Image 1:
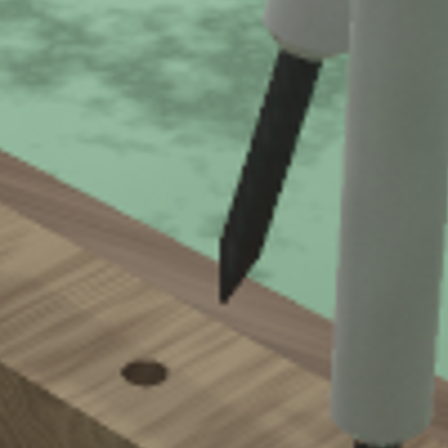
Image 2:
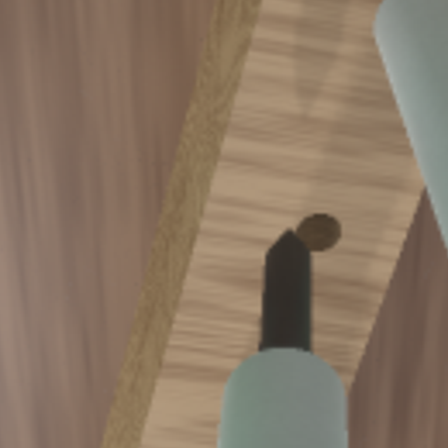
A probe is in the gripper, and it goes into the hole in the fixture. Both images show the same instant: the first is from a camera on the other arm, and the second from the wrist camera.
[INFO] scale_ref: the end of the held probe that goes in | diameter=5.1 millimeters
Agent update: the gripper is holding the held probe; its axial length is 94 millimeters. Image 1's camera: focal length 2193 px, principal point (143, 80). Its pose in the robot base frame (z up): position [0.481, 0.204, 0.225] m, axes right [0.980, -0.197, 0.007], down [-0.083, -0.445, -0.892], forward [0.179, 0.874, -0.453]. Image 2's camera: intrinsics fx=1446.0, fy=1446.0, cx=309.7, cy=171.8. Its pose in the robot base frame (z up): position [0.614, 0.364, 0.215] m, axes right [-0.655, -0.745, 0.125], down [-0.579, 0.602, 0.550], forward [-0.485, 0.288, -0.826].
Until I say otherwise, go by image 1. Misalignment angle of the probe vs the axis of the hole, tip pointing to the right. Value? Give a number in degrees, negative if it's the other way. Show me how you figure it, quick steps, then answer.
Tip at (223, 302)
30 mm back along its center line: (293, 81)
If it were straight, that would be at (229, 74)
The difference has a component of 63.9 px to the right
At about 8.96 px/mm, that's 63.9 / 8.96 = 7.1 mm
Its back end leans asin(7.1 / 30) = 14° that way, so its tip points to the left
=> -14
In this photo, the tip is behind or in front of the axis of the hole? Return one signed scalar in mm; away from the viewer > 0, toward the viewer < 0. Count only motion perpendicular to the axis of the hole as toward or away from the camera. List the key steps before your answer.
Image 1: tip at (223, 302), hole at (145, 373)
Image 2: tip at (289, 231), hole at (318, 232)
Let g be the gap along the axis, d the offset away from image 1's camera, and s the offset to the right in image 1
s ≈ 9.1 mm
In image 1 it looks 8.3 mm out along the axis: 0.82 g + 0.57 d - 0.01 s = 8.3
In image 2 it looks -3.1 mm across the axis (right is positive): -0.95 d - 0.31 s = -3.1
Solving: g = 10.0 mm, d = 0.3 mm
=> 0.3
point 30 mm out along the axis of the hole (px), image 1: (146, 153)
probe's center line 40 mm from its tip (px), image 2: (283, 422)
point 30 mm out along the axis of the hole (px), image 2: (356, 402)
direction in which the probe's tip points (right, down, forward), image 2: [0.00, -0.37, 0.93]
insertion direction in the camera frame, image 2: [-0.12, -0.55, 0.83]
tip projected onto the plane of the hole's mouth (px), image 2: (279, 181)
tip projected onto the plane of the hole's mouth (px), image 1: (221, 373)
